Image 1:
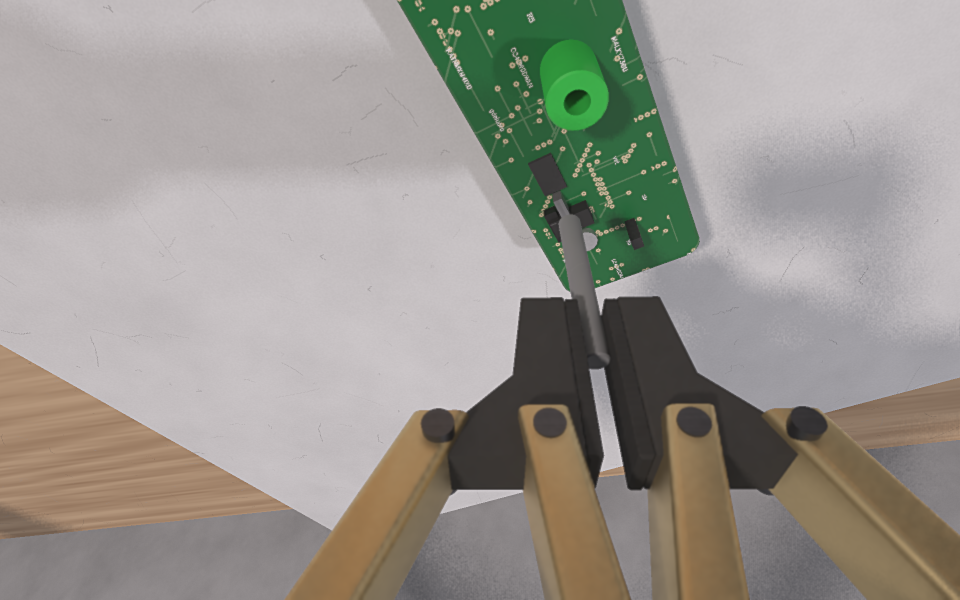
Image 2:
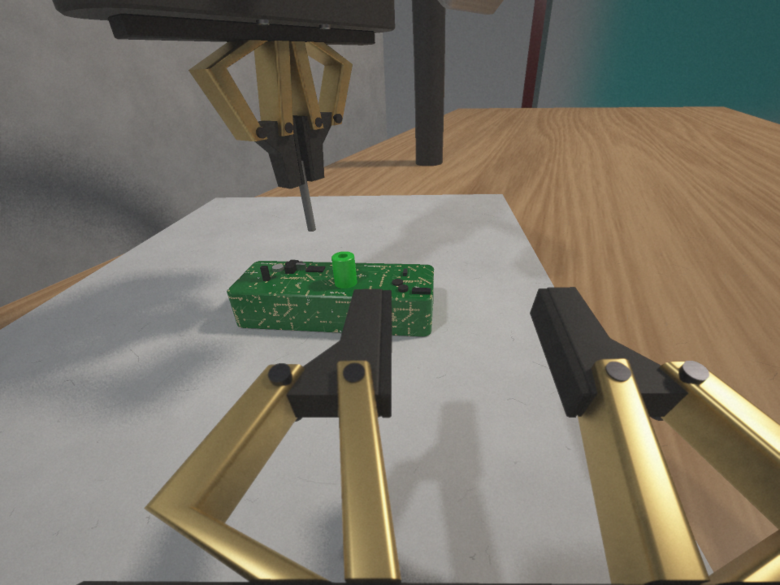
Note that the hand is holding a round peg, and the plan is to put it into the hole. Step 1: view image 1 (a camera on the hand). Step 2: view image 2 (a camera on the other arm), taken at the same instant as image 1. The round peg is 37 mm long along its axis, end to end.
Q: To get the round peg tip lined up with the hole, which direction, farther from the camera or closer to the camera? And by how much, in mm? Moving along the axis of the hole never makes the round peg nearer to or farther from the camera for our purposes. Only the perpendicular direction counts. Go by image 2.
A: Closer, 16 mm
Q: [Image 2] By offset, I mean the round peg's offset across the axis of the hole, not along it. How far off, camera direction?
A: 16 mm too far from the camera.
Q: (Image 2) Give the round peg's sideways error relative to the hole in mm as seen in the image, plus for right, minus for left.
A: -15 mm
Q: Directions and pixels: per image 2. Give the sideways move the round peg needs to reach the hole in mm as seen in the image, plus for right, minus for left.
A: +15 mm
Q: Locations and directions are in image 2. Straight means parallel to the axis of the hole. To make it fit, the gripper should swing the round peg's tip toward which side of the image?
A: Left
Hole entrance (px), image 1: (577, 102)
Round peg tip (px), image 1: (569, 222)
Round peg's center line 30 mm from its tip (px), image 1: (590, 328)
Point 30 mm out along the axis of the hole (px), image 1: (599, 185)
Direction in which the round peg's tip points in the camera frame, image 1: [-0.01, -0.72, 0.70]
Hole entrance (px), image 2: (342, 255)
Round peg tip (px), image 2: (312, 230)
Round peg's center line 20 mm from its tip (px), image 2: (305, 194)
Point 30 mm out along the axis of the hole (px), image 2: (336, 201)
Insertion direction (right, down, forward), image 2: [0.04, 0.86, 0.51]
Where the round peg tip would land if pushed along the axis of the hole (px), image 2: (314, 247)
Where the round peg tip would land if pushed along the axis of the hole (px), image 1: (564, 195)
